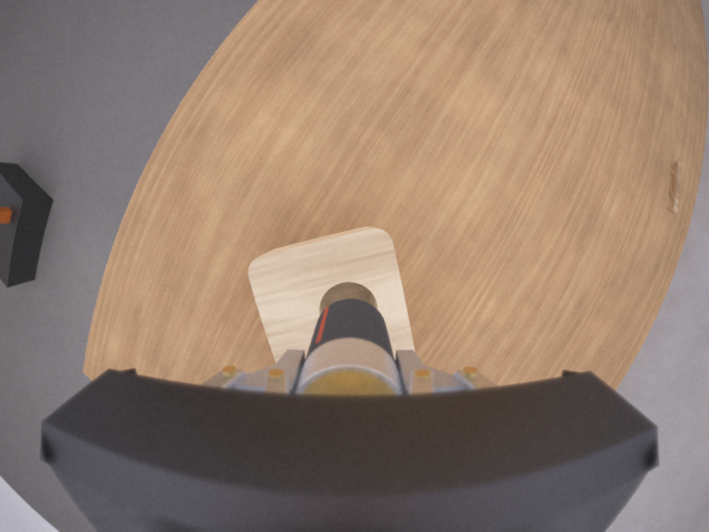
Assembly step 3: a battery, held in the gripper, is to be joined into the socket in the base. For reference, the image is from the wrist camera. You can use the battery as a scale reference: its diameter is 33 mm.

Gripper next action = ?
Swing the battery's tail end 3° to the right and 2° nearer to the camera, pivoting on its tip. Then push it straight in.
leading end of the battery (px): [351, 332]
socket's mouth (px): [348, 310]
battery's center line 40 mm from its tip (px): [349, 377]
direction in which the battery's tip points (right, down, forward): [0.00, -0.19, 0.98]
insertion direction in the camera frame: [-0.05, -0.15, 0.99]
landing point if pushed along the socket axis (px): [348, 310]
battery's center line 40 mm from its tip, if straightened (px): [355, 373]
